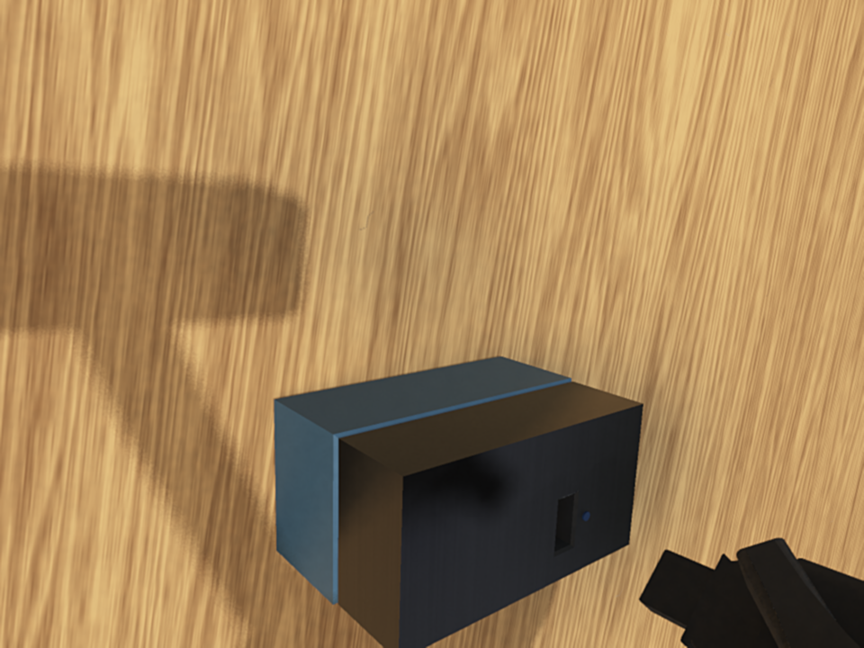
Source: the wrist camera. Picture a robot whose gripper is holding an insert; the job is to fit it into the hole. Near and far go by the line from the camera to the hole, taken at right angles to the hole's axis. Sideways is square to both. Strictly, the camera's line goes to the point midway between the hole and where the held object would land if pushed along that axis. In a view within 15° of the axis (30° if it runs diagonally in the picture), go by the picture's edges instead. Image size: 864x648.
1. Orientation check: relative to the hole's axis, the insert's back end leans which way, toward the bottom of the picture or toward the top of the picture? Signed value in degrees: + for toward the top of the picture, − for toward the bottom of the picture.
2
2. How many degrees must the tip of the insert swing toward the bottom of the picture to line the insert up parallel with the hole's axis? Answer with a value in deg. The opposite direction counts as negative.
-2
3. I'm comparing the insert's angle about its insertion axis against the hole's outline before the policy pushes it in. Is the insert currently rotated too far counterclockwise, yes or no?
No.
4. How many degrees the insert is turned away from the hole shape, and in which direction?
44° clockwise
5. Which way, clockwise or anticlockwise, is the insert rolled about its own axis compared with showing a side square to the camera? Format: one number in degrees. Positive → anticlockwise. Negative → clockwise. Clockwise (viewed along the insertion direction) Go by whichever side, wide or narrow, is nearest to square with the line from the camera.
-11
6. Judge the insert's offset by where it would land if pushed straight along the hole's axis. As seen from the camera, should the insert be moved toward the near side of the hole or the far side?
near
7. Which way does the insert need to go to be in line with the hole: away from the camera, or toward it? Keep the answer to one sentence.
It needs to go toward the camera.
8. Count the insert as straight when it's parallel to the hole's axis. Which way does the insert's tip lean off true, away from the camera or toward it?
Away
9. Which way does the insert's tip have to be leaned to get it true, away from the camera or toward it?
Toward
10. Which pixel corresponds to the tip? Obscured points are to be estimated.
(656, 579)
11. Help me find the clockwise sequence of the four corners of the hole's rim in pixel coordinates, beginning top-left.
(560, 501), (576, 494), (572, 545), (556, 553)
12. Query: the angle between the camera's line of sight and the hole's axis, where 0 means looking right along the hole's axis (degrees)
57 deg
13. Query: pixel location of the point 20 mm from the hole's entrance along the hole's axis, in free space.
(651, 568)
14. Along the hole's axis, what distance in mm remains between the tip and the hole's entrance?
21 mm
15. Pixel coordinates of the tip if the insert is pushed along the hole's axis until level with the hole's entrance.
(570, 532)
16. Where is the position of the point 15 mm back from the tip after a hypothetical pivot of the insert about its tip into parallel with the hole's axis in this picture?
(735, 620)
